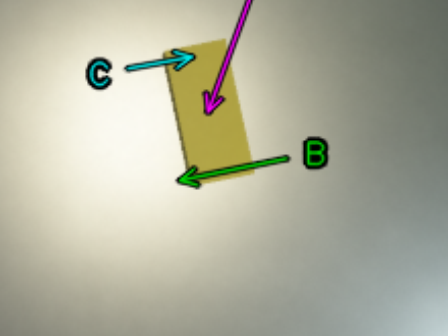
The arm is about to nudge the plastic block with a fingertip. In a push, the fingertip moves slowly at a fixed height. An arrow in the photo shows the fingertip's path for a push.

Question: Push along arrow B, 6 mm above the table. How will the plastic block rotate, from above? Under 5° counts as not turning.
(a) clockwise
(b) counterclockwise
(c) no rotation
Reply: a

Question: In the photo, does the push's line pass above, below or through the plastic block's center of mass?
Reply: Below it

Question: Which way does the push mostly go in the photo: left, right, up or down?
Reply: left

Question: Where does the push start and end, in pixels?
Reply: From [286, 158] to [180, 180]
